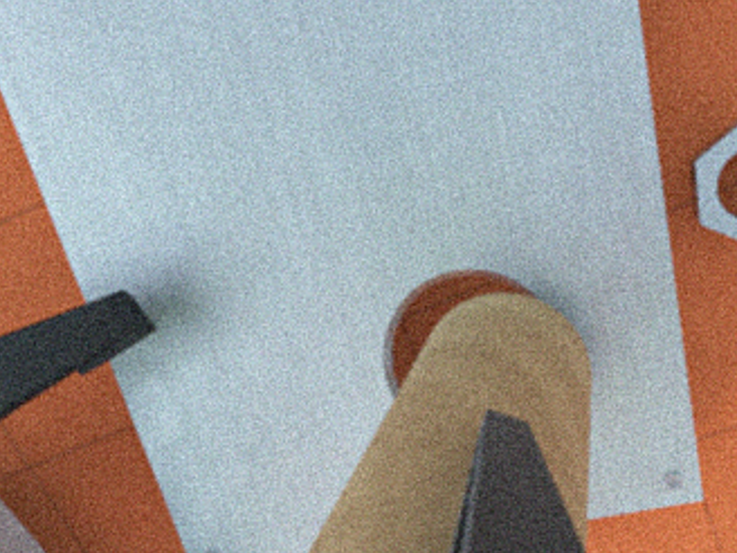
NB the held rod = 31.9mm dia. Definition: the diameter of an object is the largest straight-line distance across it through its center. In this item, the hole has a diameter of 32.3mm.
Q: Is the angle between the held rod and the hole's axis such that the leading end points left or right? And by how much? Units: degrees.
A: 0.3 deg right
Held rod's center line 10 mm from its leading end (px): (500, 398)
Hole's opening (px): (473, 362)
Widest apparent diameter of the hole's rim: 169 px
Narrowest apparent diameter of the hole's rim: 162 px
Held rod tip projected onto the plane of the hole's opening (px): (508, 369)
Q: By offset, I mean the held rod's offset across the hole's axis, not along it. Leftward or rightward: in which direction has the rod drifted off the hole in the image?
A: Rightward
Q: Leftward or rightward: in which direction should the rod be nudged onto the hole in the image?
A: Leftward
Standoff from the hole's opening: 6.3 mm
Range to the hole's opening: 17.3 cm
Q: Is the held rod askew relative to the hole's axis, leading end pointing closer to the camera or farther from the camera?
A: Closer
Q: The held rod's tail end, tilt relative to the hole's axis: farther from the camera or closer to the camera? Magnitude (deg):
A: 5.0 deg farther
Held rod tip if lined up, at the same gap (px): (469, 371)
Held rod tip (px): (506, 378)
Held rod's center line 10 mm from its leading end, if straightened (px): (502, 393)
